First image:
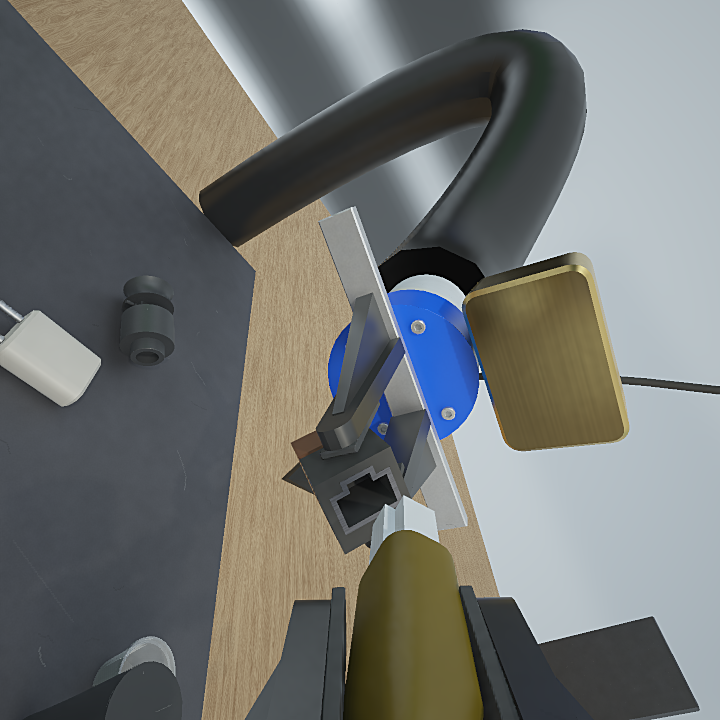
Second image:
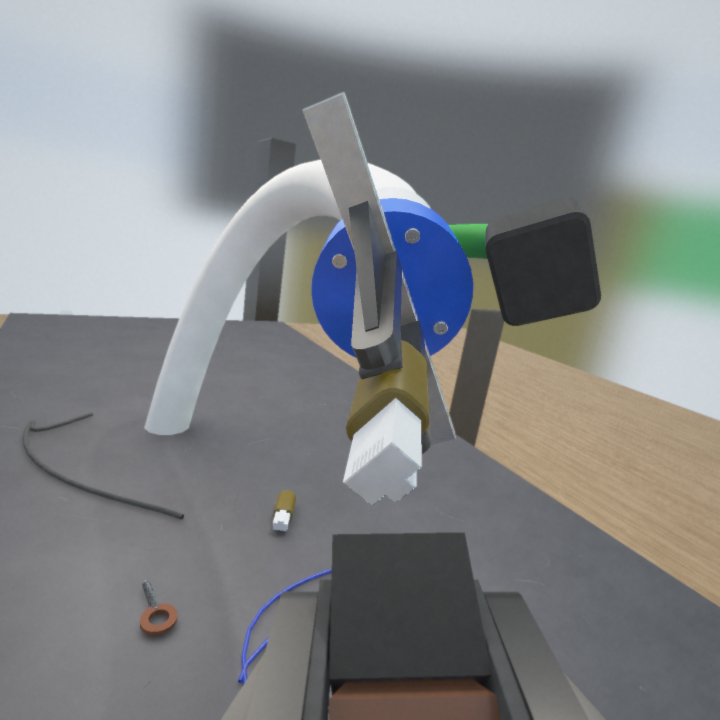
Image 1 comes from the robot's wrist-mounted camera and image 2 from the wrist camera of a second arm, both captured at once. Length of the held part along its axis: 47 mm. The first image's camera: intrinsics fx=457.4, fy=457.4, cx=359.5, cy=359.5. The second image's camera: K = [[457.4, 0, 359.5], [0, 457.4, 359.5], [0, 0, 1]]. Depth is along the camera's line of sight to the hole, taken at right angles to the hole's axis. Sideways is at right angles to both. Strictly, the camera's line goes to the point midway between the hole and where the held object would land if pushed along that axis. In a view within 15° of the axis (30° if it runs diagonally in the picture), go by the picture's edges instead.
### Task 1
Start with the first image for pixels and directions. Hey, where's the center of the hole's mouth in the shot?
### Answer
(367, 500)
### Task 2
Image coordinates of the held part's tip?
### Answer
(404, 527)
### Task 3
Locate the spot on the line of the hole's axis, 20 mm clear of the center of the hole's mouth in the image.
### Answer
(404, 550)
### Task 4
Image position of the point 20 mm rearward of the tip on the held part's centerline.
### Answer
(406, 596)
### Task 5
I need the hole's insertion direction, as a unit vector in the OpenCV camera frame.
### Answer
[-0.31, -0.15, 0.94]
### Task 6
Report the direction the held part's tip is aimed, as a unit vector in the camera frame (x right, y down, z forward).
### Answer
[0.08, -0.16, 0.98]
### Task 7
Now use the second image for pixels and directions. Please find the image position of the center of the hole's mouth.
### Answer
(394, 560)
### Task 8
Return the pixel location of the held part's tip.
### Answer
(381, 475)
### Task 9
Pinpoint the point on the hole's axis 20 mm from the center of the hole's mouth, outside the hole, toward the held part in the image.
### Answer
(385, 446)
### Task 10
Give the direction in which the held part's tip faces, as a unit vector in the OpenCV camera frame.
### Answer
[-0.11, 0.40, -0.91]
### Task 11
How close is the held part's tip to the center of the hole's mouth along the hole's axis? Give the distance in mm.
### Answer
12.4 mm
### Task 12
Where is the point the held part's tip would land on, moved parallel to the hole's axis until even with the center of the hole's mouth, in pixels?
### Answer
(386, 552)
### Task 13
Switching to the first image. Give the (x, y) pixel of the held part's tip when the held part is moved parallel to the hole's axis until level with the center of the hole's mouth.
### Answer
(381, 499)
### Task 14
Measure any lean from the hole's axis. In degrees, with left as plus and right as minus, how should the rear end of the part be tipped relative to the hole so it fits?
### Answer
-18.6°
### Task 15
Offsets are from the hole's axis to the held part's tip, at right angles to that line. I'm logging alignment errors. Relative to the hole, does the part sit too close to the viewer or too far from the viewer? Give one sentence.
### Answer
It sits too far from the viewer.
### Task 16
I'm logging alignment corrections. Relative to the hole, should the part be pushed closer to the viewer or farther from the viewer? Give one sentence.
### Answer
It should be pushed closer to the viewer.
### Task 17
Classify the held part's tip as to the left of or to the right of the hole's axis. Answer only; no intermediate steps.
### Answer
right
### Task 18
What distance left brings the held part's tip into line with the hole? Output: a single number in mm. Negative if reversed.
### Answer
+2.5
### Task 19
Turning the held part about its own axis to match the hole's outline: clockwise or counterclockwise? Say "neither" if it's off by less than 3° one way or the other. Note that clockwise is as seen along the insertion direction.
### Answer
clockwise
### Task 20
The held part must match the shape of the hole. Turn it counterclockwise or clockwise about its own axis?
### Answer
clockwise
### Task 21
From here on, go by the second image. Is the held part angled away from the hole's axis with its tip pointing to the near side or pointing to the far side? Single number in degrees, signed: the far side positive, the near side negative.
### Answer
-21.8
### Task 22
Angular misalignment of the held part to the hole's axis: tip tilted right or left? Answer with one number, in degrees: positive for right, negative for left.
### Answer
-6.1
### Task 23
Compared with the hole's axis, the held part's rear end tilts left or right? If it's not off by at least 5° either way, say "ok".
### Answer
right
